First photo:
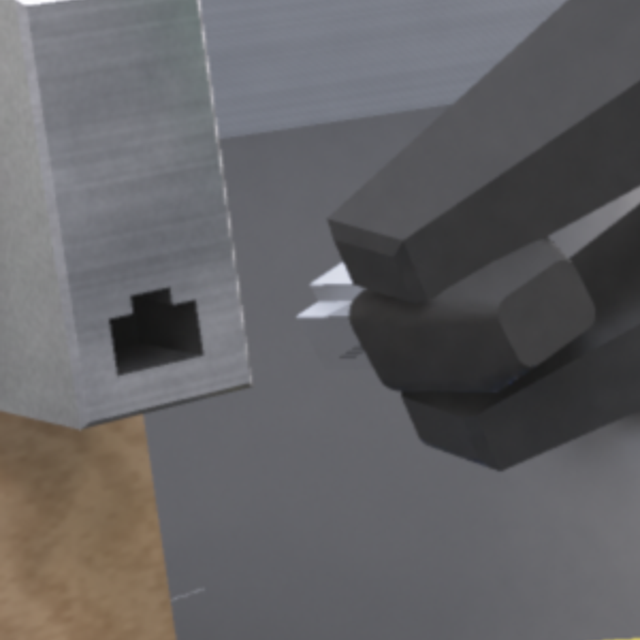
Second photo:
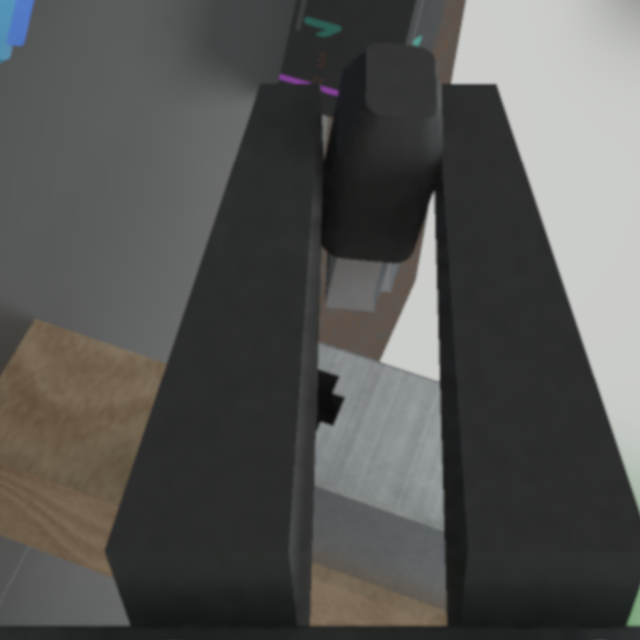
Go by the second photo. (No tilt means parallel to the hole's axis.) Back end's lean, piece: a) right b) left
a
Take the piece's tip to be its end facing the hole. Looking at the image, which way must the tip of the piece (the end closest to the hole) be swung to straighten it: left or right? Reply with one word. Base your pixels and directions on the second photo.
right
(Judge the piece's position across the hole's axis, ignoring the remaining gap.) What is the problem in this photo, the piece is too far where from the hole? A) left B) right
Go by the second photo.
B
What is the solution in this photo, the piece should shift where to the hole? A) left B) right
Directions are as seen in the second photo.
A
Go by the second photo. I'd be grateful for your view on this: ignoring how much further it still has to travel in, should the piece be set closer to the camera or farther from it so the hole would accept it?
farther
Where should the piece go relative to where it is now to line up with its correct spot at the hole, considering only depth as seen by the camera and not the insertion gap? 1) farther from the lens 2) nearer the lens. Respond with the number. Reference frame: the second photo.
1
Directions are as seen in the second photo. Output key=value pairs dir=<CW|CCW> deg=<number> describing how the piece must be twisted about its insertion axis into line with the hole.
dir=CW deg=19
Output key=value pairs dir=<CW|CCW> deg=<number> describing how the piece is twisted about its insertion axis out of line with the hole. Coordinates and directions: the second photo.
dir=CCW deg=19
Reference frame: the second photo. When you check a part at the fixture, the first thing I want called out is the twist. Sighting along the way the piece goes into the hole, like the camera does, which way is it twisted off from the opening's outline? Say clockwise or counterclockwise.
counterclockwise
